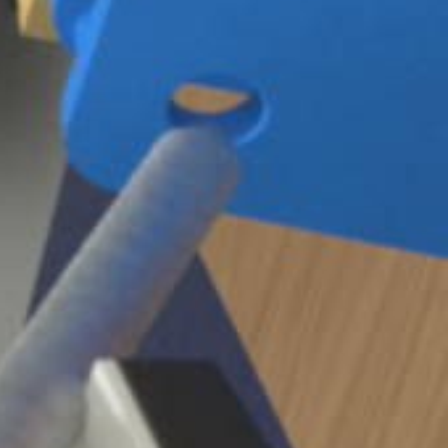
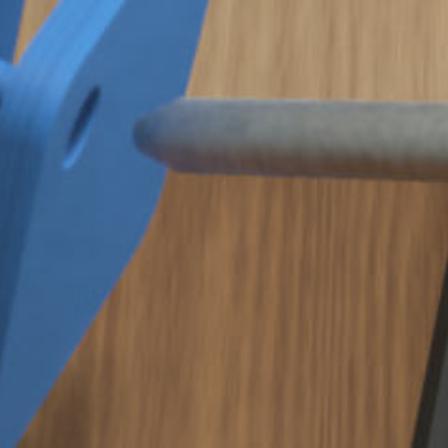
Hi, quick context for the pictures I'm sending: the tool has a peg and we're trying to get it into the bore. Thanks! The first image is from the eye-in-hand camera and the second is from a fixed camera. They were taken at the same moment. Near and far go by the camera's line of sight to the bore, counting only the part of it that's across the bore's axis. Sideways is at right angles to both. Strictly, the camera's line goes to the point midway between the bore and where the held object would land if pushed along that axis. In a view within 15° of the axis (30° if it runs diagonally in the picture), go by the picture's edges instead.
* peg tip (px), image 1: [212, 141]
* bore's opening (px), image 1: [216, 111]
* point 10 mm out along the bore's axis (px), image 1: [229, 170]
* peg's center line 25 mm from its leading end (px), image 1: [128, 266]
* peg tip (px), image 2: [140, 134]
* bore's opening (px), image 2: [82, 126]
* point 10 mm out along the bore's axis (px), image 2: [163, 159]
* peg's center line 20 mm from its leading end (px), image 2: [307, 138]
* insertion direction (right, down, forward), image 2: [-0.88, -0.37, 0.29]
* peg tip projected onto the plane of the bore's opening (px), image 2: [87, 113]
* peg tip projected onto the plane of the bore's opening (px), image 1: [204, 103]
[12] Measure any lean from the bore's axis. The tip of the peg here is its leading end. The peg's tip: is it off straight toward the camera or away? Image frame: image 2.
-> Away, by 17°.
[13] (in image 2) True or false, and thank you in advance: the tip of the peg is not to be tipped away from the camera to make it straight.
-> True
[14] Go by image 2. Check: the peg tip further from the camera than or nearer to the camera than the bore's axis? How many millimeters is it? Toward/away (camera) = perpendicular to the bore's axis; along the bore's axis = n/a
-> nearer, 0.4 mm
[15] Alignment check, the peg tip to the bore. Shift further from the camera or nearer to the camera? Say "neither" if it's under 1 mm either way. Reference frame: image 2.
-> neither
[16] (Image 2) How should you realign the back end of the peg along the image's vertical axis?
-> Tilt it down
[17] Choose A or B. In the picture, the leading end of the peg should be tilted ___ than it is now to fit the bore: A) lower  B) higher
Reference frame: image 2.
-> B
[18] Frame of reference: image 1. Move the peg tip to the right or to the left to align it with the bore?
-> right
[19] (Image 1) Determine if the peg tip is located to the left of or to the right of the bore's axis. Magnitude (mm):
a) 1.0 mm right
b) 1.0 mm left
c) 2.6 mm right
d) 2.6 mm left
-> b
